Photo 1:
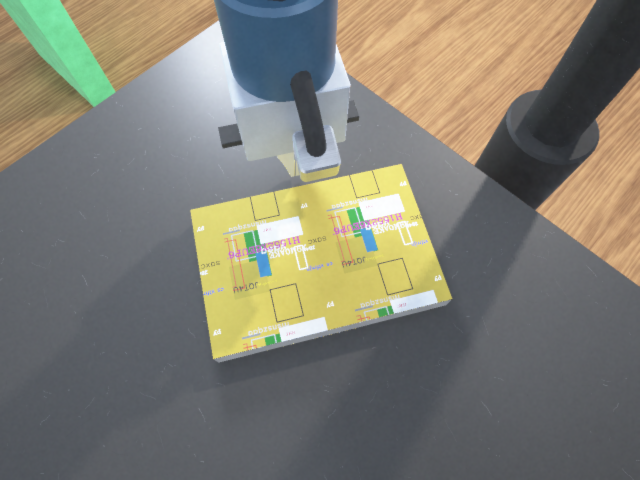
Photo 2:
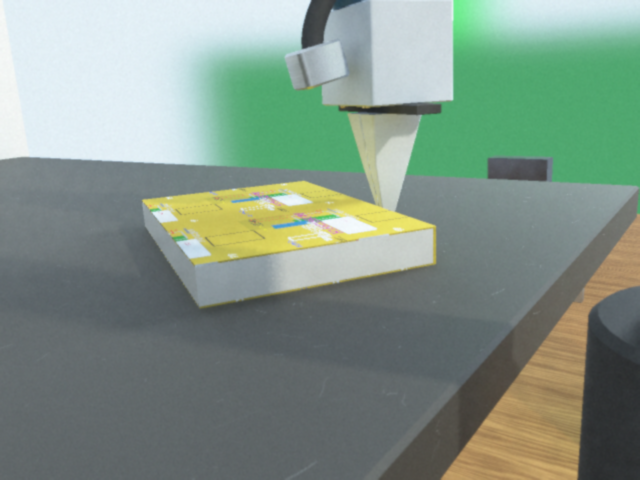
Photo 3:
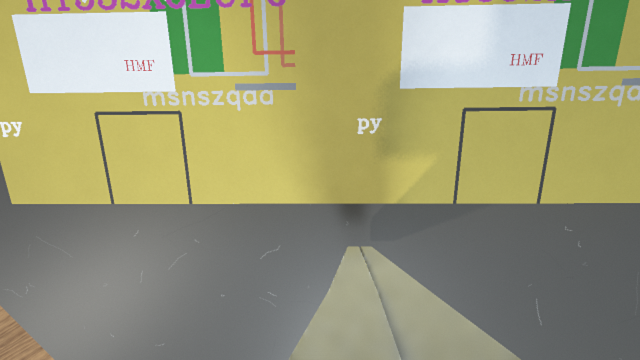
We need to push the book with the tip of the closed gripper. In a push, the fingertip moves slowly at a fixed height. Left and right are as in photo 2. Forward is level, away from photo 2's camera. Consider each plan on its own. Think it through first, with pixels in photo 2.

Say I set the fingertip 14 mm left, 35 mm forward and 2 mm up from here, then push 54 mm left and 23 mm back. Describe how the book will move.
Center of mass: [266, 227]
Path: [363, 203] to [292, 212]
Looking along the push, its line passes 37 mm right of the center of mass.
Pushing on the right turns it counterclockwise.
Answer: It slides, and turns counterclockwise by about 10° (seen from above).

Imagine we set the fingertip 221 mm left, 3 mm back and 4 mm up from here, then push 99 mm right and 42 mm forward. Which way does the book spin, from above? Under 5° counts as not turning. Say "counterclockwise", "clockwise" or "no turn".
Center of mass: [266, 227]
Path: [77, 224] to [225, 206]
Looking along the push, its line passes 84 mm left of the center of mass.
Pushing on the left turns it clockwise.
Answer: clockwise
